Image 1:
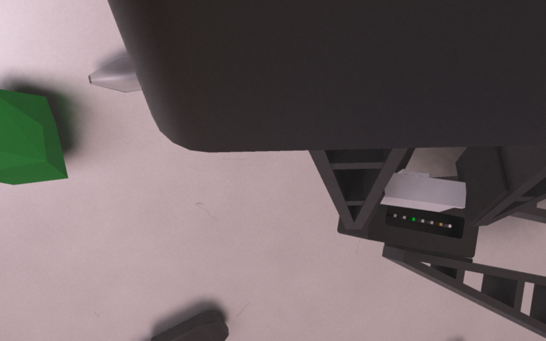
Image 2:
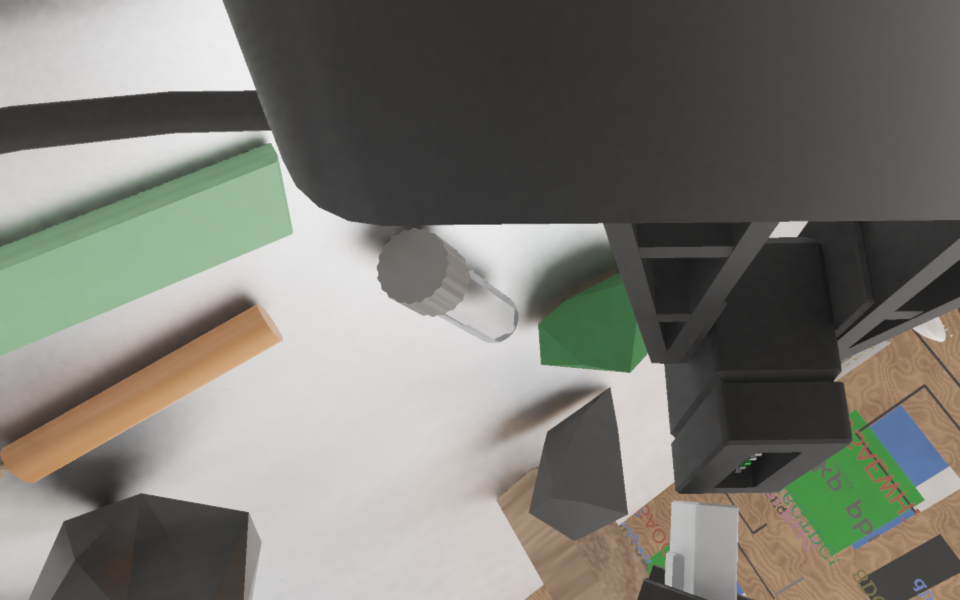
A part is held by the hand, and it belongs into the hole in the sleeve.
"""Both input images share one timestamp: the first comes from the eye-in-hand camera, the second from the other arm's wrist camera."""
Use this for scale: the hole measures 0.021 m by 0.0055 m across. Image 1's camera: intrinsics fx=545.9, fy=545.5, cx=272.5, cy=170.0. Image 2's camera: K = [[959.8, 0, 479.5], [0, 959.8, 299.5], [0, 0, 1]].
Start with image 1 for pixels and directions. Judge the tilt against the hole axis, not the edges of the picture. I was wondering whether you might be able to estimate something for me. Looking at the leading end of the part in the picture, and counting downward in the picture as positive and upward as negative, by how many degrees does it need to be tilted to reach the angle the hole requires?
-7°

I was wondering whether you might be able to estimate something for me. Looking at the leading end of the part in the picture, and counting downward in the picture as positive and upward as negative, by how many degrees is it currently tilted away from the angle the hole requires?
+7°

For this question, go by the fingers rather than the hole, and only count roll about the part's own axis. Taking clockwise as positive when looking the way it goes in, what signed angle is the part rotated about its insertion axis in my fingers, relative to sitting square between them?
9°

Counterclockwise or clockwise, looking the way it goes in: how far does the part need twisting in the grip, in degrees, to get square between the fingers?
counterclockwise, 9 degrees

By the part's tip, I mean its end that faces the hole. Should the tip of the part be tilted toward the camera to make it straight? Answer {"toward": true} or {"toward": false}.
{"toward": true}

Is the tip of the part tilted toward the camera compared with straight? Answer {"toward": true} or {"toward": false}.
{"toward": false}

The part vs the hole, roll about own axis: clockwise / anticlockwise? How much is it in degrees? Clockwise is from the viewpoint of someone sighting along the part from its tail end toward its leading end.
Anticlockwise, 2°

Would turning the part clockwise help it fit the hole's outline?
Yes.

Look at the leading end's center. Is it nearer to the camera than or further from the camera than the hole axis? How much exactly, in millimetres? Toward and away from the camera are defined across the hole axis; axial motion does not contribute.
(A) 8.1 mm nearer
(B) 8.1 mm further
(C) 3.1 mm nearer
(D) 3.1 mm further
A
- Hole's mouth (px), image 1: (425, 221)
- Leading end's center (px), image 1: (399, 196)
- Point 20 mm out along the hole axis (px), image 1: (468, 225)
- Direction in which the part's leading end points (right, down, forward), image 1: [-0.02, 0.17, 0.99]
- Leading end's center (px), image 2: (702, 502)
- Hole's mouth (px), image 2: (754, 471)
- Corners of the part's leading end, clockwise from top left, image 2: (671, 500), (696, 502), (739, 505), (707, 503)
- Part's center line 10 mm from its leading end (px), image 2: (699, 583)
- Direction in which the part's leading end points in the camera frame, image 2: [0.08, -0.98, 0.19]
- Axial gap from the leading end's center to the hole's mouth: 2.1 mm
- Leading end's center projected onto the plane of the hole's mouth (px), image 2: (700, 486)
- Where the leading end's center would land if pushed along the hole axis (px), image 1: (395, 196)

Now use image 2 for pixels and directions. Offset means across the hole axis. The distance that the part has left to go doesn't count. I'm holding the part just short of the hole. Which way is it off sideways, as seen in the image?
Left.

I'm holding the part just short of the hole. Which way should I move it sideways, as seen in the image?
Right.
